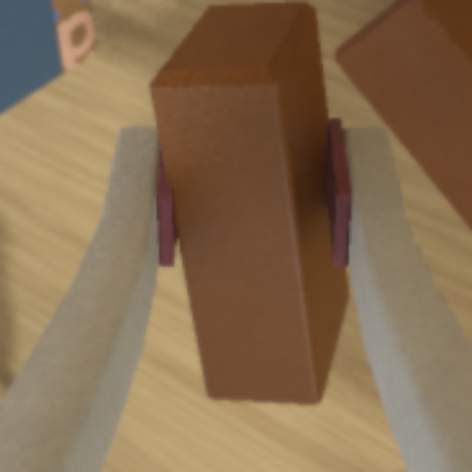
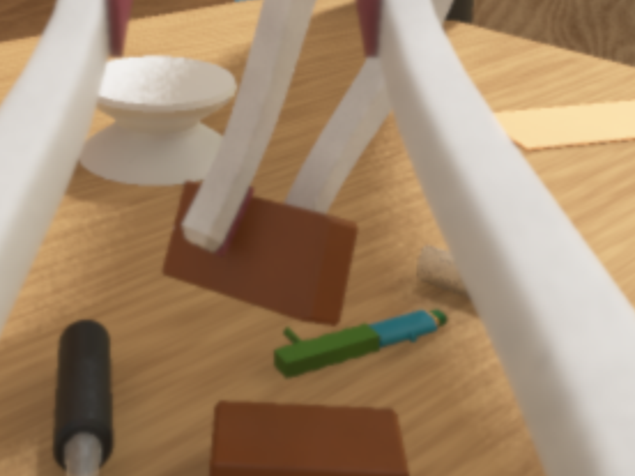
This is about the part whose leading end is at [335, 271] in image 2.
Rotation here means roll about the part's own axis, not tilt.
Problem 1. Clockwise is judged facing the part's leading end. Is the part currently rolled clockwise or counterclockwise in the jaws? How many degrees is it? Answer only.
Counterclockwise, 14 deg
